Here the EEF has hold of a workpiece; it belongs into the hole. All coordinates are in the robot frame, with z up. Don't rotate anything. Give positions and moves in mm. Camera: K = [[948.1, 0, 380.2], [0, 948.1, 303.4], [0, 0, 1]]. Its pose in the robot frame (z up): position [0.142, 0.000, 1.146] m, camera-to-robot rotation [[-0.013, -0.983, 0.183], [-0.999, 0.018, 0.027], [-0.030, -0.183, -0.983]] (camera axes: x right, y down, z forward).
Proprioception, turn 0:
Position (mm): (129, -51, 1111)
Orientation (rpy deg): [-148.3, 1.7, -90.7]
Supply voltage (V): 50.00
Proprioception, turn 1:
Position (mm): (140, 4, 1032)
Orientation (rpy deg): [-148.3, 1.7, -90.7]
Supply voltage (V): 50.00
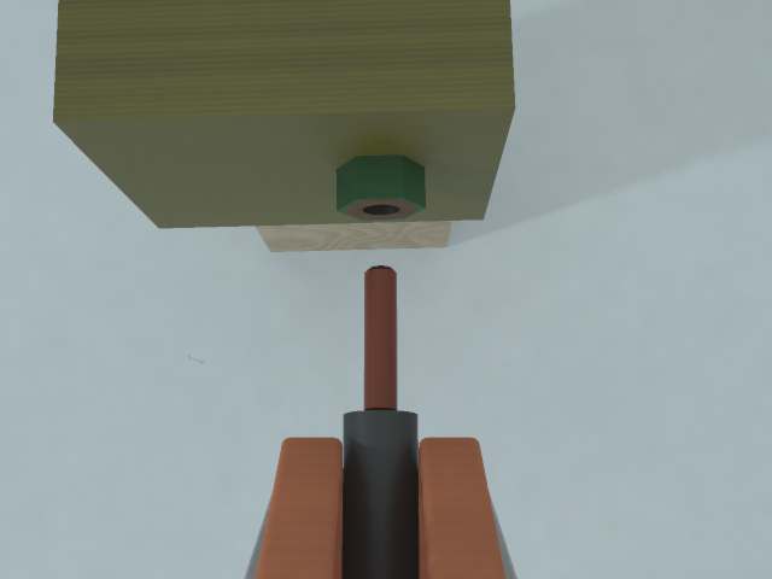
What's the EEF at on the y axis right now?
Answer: 4 mm
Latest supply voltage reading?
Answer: 50.00 V
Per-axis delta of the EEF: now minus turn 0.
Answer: (11, 55, -79)
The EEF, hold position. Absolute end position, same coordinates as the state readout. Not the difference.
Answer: (140, 4, 1032)
